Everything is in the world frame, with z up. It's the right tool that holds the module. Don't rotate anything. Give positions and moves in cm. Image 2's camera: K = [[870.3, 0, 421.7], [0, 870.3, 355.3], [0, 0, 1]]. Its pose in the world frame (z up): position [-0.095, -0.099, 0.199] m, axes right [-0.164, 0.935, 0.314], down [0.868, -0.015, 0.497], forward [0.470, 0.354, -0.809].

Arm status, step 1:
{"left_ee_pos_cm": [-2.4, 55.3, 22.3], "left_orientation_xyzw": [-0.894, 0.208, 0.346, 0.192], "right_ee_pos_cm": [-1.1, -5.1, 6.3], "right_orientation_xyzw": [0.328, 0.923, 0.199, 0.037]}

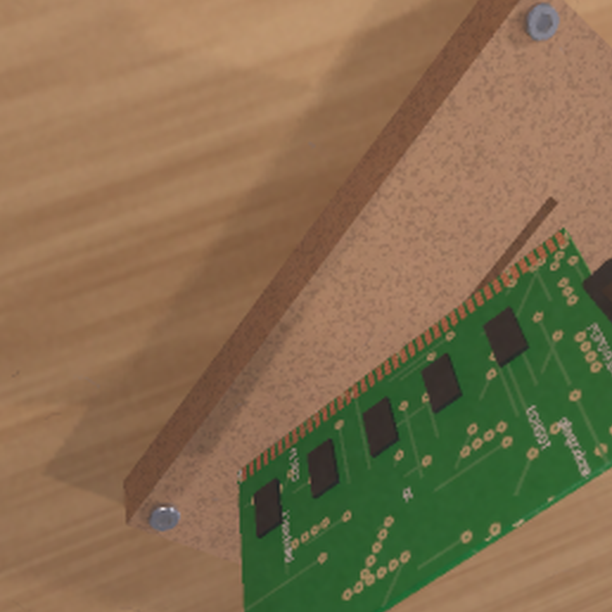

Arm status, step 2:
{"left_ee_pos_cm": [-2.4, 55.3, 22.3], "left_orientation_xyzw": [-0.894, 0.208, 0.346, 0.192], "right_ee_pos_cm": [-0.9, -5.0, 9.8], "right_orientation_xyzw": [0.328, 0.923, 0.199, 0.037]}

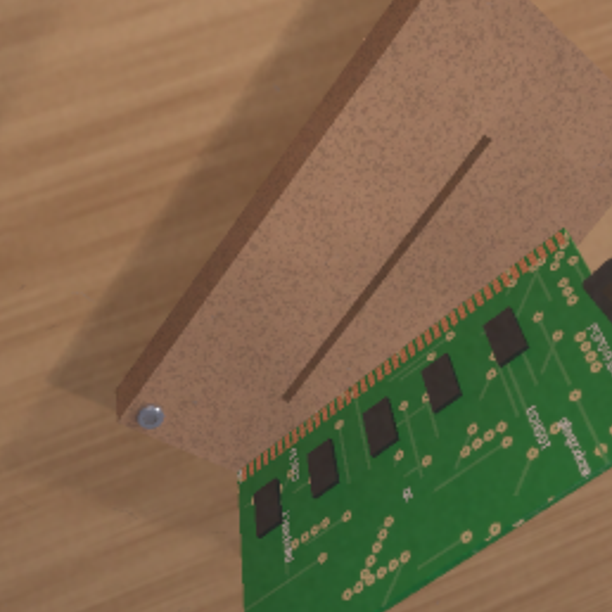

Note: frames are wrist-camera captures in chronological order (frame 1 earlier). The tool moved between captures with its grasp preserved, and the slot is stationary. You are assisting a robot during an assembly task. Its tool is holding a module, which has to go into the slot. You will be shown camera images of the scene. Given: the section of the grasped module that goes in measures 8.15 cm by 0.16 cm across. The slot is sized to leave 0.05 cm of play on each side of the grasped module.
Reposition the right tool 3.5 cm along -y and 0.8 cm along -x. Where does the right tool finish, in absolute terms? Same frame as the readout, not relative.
[-1.7, -8.5, 9.8]
